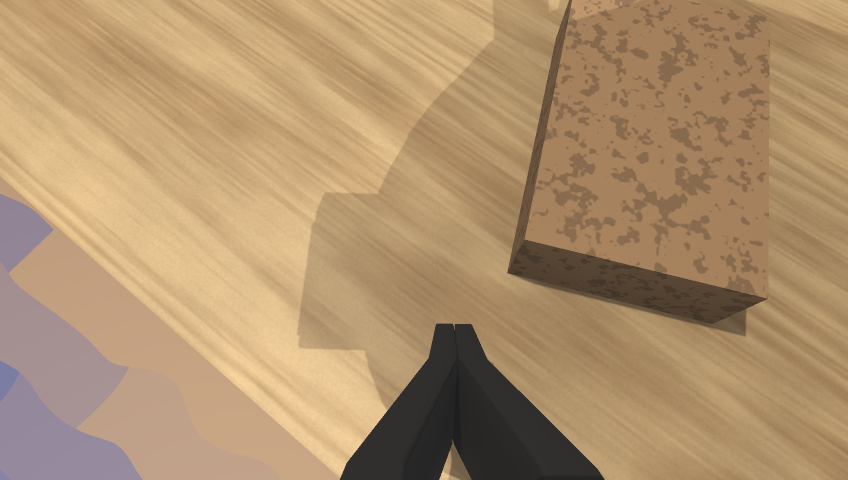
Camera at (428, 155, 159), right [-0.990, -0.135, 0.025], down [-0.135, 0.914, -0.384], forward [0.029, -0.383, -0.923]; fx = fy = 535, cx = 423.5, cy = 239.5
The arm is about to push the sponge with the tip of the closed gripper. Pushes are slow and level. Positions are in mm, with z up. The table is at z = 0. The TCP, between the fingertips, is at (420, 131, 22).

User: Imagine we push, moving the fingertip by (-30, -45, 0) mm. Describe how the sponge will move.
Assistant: It slides along with almost no turn.
